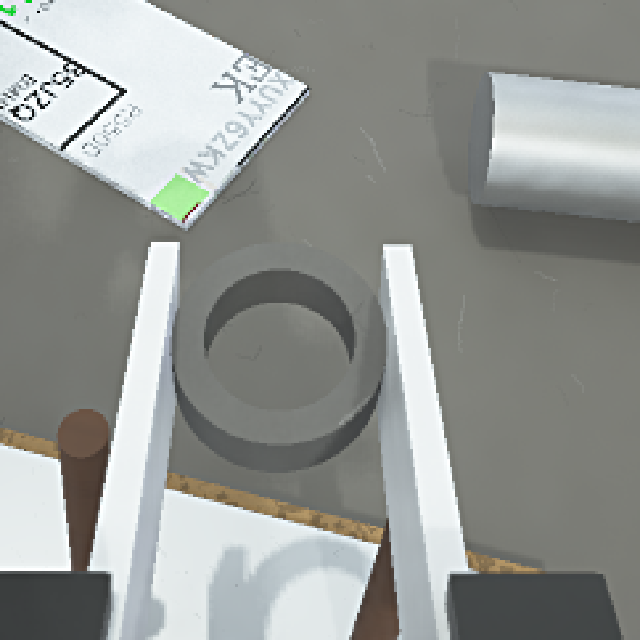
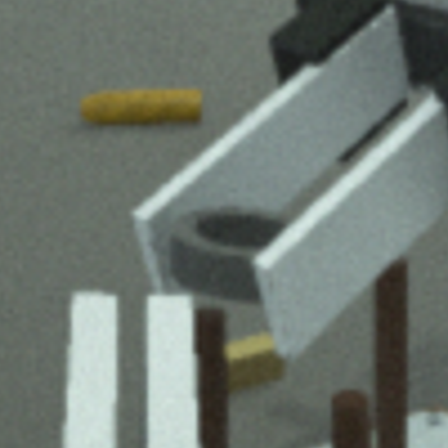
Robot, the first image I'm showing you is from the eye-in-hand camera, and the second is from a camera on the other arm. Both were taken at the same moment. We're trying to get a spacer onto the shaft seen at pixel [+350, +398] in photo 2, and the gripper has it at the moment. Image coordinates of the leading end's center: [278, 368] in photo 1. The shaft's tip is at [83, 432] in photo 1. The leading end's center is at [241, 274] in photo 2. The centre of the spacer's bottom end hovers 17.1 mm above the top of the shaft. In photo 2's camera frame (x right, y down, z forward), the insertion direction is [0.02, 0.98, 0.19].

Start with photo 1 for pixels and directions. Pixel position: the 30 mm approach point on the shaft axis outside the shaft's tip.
[73, 310]
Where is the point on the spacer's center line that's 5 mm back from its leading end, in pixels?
[279, 350]
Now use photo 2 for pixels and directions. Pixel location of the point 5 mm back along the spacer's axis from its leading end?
[243, 249]
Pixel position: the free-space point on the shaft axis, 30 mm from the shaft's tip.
[349, 240]
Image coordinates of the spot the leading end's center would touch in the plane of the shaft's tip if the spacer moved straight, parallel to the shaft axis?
[242, 360]
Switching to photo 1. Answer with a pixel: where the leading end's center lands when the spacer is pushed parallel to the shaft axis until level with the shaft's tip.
[268, 432]
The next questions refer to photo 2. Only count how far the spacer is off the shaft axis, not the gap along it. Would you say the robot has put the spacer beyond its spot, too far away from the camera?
Yes
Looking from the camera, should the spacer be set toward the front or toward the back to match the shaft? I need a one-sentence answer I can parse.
It should be set toward the front.
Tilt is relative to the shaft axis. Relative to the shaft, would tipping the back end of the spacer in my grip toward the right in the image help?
No
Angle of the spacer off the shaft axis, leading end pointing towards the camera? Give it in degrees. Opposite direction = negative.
1.5
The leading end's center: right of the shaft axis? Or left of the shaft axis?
Left
